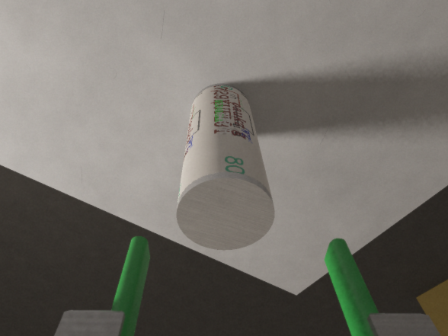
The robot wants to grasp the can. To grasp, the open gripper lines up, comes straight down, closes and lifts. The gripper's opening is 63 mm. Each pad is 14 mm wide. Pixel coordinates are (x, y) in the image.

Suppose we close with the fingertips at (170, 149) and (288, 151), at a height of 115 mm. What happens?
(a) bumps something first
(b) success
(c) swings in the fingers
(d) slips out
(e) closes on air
d
